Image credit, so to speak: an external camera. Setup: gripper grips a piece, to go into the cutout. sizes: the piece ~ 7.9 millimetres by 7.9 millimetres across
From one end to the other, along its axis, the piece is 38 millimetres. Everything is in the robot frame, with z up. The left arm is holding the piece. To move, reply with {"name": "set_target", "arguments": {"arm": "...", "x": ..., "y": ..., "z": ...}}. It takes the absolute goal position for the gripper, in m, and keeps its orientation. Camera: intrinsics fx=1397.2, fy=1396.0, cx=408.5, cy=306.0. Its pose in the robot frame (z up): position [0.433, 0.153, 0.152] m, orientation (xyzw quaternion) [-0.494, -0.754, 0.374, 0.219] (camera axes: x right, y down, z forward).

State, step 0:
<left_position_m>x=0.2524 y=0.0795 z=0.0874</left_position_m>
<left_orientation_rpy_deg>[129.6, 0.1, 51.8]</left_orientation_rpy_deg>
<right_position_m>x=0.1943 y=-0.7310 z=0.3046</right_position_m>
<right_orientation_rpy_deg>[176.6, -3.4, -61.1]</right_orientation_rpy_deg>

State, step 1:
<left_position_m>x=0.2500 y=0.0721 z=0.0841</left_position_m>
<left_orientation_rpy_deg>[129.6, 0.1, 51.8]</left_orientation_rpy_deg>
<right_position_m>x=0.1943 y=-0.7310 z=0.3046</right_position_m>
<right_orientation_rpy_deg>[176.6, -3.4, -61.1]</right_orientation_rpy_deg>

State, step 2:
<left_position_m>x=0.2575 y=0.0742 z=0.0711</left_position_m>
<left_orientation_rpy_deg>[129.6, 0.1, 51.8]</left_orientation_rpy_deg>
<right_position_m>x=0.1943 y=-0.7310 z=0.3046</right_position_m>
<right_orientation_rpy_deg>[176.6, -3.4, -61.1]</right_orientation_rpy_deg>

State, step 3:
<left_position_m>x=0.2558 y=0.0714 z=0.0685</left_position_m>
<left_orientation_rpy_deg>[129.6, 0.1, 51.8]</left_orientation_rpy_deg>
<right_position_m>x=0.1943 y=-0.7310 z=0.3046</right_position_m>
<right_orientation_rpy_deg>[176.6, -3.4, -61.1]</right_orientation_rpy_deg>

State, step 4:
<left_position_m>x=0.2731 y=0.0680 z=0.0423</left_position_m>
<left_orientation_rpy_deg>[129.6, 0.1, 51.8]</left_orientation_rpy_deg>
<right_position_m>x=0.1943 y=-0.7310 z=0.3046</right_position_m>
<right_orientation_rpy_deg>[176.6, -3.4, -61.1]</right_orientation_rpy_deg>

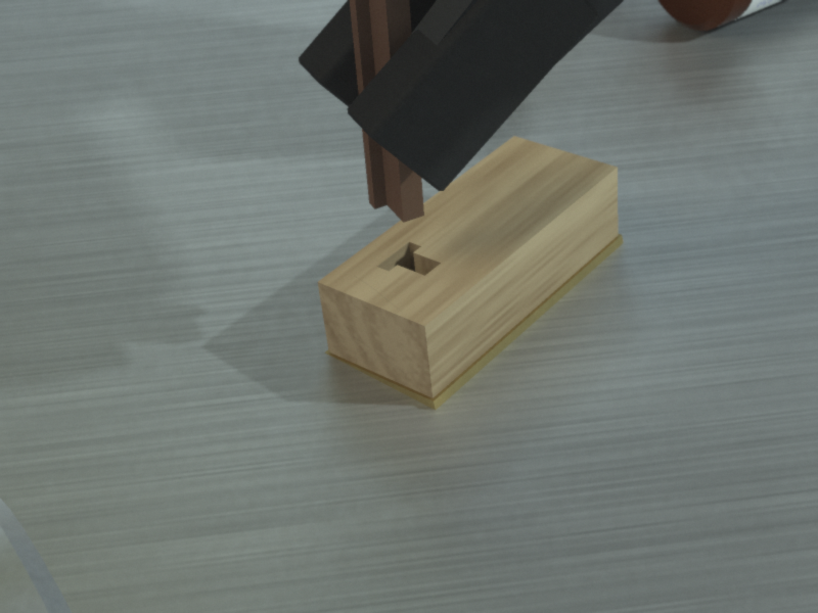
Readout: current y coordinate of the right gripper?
-0.7310 m
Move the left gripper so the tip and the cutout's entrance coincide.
{"name": "set_target", "arguments": {"arm": "left", "x": 0.2724, "y": 0.0690, "z": 0.0313}}
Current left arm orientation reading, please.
[129.6, 0.1, 51.8]
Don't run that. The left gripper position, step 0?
x=0.2524 y=0.0795 z=0.0874
